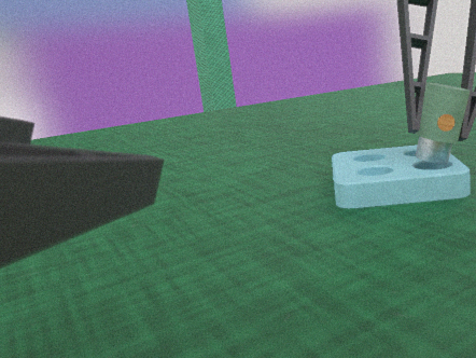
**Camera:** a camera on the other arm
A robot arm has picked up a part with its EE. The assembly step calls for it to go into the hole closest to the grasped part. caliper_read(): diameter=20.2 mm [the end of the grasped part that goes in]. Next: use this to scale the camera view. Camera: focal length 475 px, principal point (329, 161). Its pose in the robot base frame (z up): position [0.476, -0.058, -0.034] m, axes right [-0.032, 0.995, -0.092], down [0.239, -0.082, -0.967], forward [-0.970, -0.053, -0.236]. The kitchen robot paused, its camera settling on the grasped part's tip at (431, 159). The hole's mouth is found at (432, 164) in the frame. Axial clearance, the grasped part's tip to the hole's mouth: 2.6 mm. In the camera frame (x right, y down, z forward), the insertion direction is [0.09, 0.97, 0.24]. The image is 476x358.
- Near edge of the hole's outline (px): (432, 169)
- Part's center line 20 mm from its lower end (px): (438, 127)
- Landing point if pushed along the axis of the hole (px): (431, 163)
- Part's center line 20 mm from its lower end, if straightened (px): (429, 127)
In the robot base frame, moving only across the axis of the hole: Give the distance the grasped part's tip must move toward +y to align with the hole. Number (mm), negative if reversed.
0
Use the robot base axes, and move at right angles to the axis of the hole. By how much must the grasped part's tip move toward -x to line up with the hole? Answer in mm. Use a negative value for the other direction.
-2
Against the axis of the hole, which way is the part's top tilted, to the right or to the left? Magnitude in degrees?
14.9 degrees right
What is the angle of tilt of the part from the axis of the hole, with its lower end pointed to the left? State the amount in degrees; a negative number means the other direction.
14.9
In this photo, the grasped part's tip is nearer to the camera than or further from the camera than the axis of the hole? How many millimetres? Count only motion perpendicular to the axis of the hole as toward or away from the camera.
Can't tell exactly from this view: somewhere between 0 mm and 11 mm further. A closer look or another angle would help.
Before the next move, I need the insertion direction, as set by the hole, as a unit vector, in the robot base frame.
[0.00, 0.00, -1.00]
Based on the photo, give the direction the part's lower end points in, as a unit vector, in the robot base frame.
[-0.01, -0.26, -0.97]
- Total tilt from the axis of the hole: 15.0 degrees
